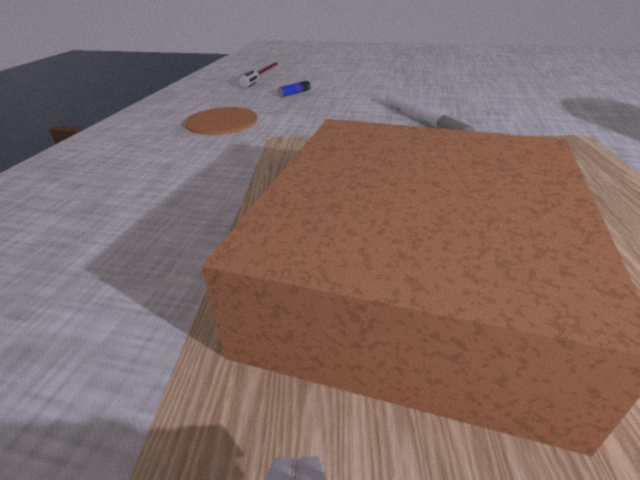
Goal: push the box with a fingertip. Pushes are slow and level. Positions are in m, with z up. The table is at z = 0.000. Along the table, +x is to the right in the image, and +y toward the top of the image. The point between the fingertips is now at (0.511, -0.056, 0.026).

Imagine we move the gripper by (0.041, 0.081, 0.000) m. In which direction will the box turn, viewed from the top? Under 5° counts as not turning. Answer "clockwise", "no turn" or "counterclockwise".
no turn

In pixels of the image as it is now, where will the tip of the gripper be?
(385, 300)

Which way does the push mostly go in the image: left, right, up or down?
up

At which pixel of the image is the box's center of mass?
(417, 234)

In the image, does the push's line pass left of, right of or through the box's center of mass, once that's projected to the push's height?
Through it

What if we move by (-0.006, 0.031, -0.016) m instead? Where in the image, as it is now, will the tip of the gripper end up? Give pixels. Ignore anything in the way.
(288, 411)

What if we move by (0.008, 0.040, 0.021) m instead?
(318, 338)

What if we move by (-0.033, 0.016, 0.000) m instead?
(213, 425)

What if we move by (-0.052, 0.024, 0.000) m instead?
(168, 407)

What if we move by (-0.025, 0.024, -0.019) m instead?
(243, 431)
